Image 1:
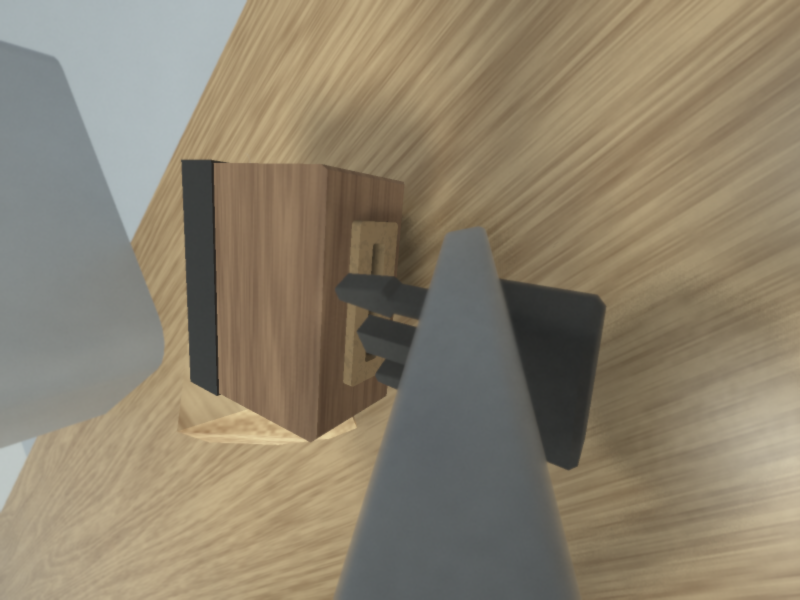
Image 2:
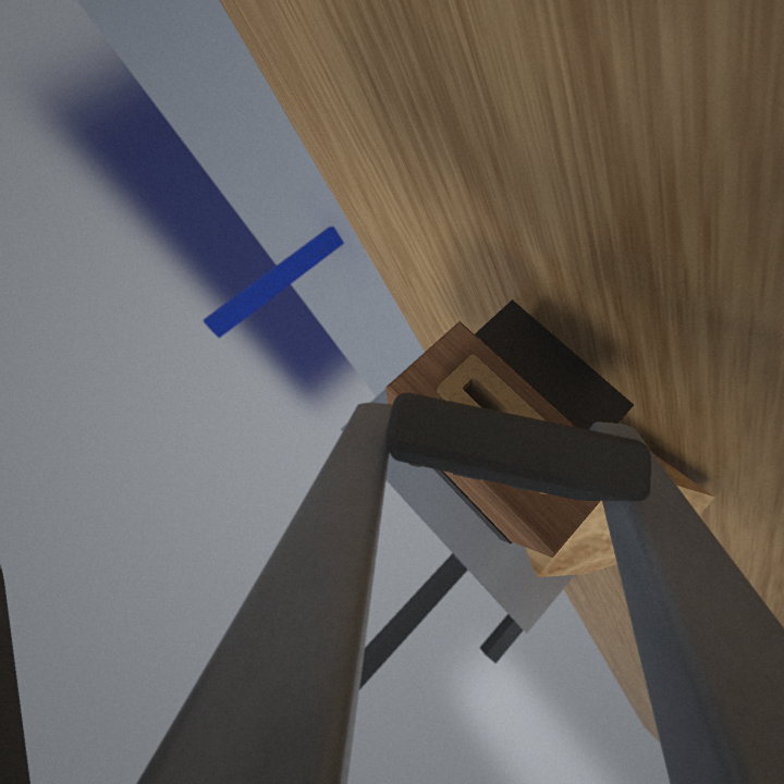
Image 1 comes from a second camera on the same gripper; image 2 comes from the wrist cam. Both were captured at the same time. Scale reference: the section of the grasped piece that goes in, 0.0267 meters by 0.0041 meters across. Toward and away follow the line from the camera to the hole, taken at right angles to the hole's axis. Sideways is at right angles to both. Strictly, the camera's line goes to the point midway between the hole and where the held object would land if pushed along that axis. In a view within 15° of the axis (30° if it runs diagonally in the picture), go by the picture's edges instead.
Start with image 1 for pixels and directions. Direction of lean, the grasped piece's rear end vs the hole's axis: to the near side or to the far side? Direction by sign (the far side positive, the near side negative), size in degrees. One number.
0

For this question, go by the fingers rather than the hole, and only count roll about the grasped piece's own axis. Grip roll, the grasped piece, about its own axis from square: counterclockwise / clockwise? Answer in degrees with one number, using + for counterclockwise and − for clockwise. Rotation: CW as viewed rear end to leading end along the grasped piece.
-7

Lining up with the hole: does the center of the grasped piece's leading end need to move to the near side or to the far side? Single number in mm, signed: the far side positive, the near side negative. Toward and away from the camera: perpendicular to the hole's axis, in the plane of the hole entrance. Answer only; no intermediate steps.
+16.5

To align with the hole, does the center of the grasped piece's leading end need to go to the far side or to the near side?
Far side

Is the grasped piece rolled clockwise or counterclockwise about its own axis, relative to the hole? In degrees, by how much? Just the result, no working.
Counterclockwise, 34 degrees

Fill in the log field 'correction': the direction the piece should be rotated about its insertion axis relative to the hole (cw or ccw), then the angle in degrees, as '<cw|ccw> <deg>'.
cw 34

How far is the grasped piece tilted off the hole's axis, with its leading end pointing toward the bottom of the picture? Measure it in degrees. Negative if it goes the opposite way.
0

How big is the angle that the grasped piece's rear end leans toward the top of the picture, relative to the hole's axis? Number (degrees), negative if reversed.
0

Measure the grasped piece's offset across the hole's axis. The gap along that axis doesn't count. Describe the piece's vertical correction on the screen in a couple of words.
Move it up

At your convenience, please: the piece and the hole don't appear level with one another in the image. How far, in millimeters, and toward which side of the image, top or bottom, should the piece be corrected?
Toward the top, 5.9 mm
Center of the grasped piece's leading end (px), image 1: (365, 332)
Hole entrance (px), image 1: (374, 303)
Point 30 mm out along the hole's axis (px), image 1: (505, 335)
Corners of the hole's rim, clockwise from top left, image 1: (373, 243), (385, 243), (376, 357), (364, 362)
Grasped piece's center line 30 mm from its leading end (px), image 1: (545, 386)
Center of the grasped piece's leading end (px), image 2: (467, 467)
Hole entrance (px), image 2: (507, 420)
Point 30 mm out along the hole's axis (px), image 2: (558, 384)
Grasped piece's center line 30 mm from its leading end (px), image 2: (507, 449)
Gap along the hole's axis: 11.0 mm
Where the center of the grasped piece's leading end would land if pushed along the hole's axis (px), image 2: (458, 471)
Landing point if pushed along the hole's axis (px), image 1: (319, 318)

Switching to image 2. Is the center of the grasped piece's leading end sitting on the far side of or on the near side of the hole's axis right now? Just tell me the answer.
Near side

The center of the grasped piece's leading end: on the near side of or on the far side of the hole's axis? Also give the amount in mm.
Near side, 17.0 mm
